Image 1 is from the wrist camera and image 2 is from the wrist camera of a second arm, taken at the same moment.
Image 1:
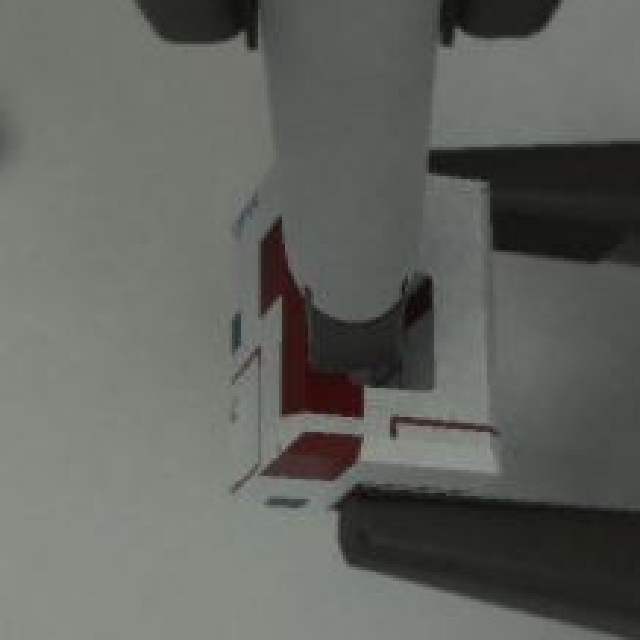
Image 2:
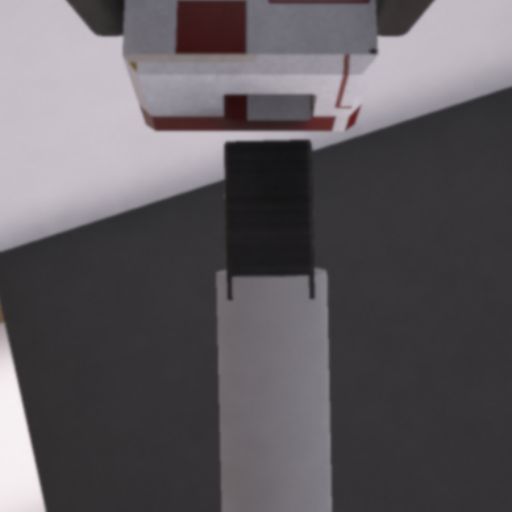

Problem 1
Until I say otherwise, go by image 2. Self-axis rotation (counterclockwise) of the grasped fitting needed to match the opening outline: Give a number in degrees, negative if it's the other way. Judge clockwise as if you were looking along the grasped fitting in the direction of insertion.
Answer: -4

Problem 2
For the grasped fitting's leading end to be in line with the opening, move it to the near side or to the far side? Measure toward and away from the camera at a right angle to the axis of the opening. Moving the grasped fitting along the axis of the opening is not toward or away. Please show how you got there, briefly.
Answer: Image 2: leading end at (268, 141), opening at (268, 107)
Image 1: leading end at (352, 312), opening at (391, 328)
Let g be the gap along the axis, d the offset away from image 2's camera, and s the offset to the right in image 2
s ≈ -0.1 mm
In image 2 it looks 4.4 mm out along the axis: 0.92 g + 0.4 d = 4.4
In image 1 it looks -1.4 mm out along the axis: 0.49 g - 0.61 d - 0.63 s = -1.4
Solving: g = 2.8 mm, d = 4.6 mm
=> Near side

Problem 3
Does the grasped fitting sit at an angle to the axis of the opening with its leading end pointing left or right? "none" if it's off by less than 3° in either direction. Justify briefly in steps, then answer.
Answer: Leading end at (268, 141)
30 mm back along its center line: (273, 370)
If it were straight, that would be at (270, 378)
The difference has a component of 3.3 px right
At about 8.06 px/mm, that's 3.3 / 8.06 = 0.4 mm
Its rear end leans asin(0.4 / 30) = 1° that way, so its leading end points left
=> none

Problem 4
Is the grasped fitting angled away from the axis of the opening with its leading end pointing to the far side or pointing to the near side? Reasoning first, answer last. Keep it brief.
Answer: If it were straight, the grasped fitting would be seen about 69° from end-on
It's seen about 88° from end-on
Its rear end leans 88 - 69 = 19° to the far side, so its leading end points to the near side
=> Near side
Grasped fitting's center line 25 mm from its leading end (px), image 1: (351, 193)
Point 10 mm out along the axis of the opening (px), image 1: (432, 287)
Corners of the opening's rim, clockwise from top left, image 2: (221, 93), (317, 93), (312, 120), (223, 120)
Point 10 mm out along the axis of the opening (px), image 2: (269, 183)
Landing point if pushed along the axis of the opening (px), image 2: (268, 121)
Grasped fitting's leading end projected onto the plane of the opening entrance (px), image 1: (342, 323)
